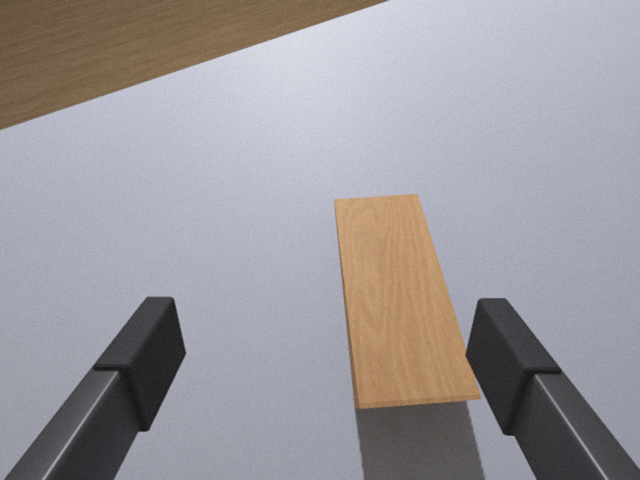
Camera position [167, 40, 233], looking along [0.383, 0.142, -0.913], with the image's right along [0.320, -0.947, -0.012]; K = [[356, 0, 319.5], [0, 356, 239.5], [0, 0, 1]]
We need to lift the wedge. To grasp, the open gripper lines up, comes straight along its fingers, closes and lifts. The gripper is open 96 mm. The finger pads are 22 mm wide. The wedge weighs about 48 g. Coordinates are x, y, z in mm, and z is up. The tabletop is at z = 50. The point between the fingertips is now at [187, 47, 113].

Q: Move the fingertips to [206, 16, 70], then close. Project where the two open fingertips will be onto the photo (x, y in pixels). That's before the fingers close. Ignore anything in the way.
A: [297, 327] and [511, 328]

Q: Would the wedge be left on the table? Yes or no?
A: No

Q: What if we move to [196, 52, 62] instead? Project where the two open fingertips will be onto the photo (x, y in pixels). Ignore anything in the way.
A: [220, 326] and [422, 327]

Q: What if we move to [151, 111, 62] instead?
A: [58, 380] and [271, 382]

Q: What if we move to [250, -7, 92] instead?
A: [377, 237] and [600, 238]

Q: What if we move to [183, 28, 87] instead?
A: [245, 365] and [493, 366]
